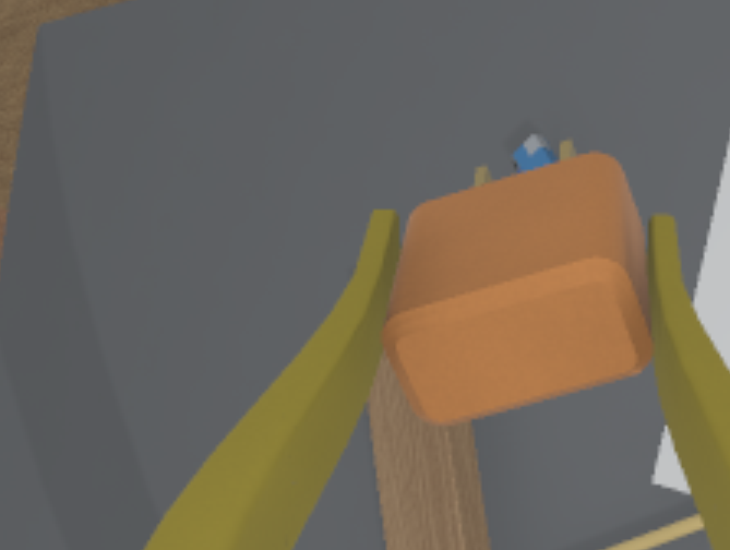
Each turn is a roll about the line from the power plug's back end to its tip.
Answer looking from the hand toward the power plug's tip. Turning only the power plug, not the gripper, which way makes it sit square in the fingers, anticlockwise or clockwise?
clockwise
